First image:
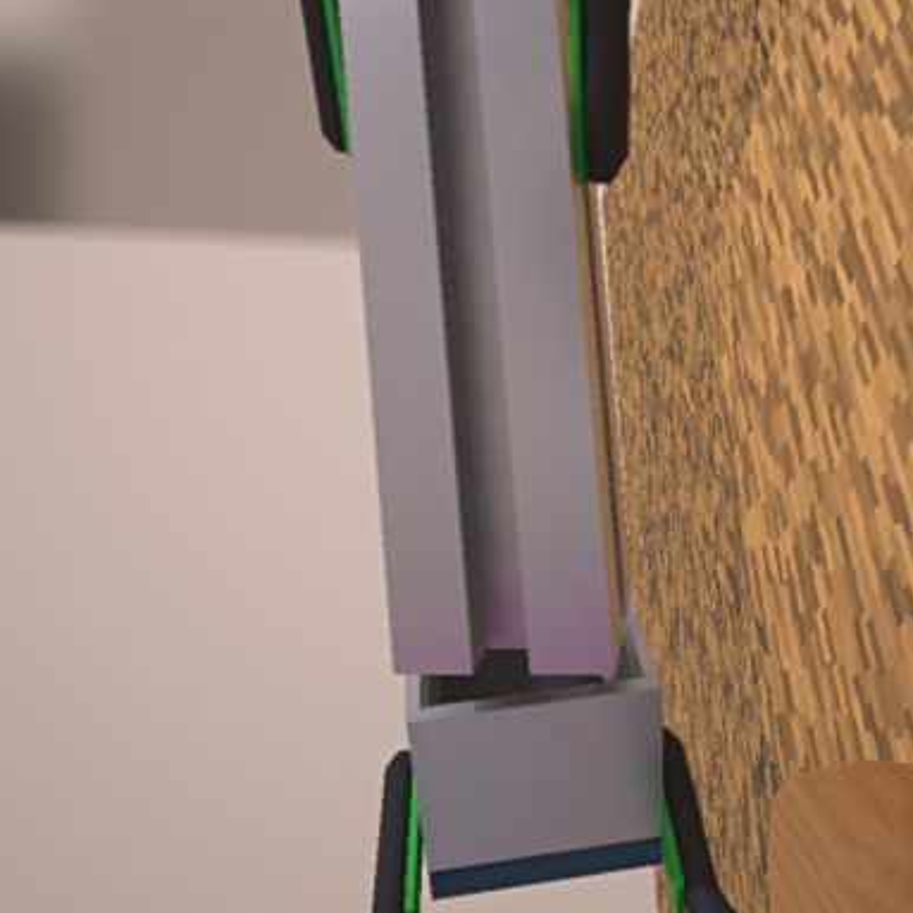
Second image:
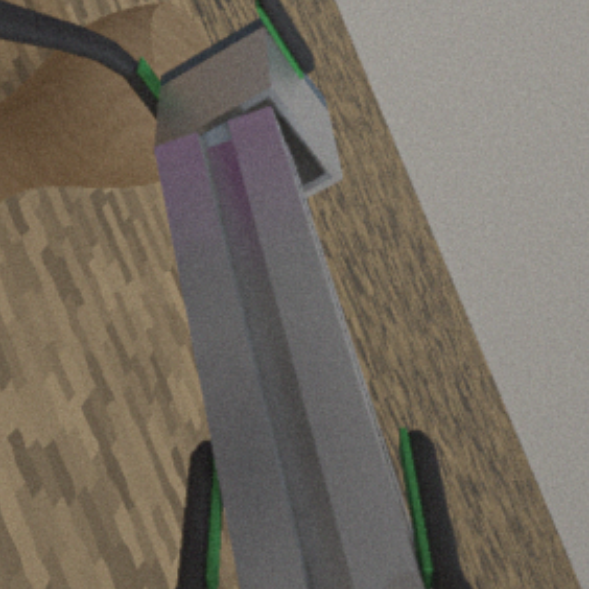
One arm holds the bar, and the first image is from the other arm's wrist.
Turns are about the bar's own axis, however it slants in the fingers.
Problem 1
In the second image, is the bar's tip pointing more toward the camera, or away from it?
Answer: away

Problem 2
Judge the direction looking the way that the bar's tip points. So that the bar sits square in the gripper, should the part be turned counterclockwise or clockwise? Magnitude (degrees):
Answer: 9° clockwise
